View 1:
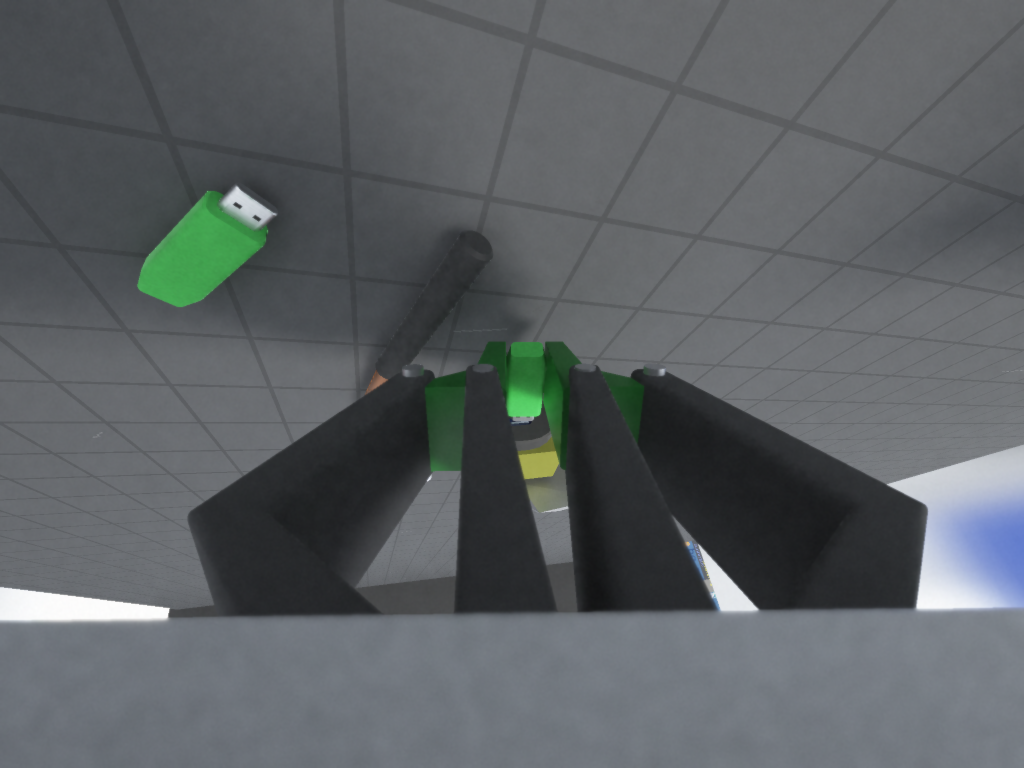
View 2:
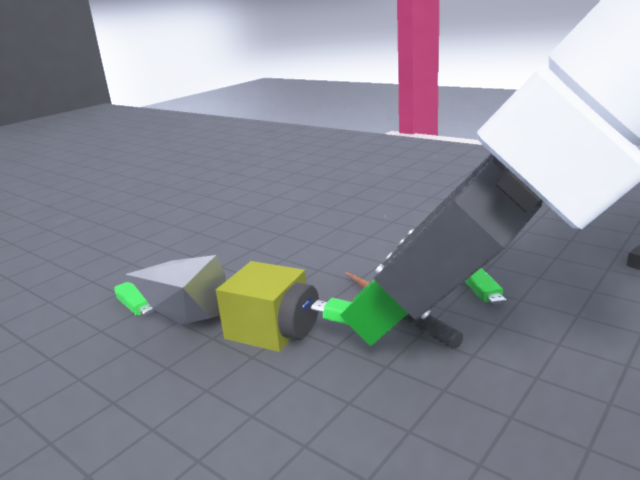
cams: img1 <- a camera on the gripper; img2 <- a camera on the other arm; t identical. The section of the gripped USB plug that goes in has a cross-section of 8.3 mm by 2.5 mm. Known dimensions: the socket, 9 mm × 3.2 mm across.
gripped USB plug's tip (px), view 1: [522, 418]
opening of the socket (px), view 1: [520, 421]
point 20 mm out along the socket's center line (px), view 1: [525, 396]
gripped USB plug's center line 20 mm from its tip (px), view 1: [524, 387]
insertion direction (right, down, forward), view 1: [-0.07, 0.50, 0.86]
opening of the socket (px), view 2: [306, 304]
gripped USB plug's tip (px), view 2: [314, 304]
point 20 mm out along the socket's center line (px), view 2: [343, 311]
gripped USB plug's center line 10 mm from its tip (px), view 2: [333, 309]
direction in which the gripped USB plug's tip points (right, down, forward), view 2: [-0.92, -0.18, 0.35]
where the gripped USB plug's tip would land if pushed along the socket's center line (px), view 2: [306, 303]
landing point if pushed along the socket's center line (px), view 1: [521, 423]
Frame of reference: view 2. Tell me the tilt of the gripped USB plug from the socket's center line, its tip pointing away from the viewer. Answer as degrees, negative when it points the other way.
-5
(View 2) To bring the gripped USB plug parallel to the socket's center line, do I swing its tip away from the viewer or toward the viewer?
away
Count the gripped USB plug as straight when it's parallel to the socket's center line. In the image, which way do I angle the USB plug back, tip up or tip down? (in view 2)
Tip down
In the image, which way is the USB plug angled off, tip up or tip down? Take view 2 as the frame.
Tip up
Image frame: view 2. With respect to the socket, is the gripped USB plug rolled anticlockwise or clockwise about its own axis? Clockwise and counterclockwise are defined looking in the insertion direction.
clockwise
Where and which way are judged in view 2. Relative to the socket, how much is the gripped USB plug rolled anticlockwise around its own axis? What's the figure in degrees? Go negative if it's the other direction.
-7
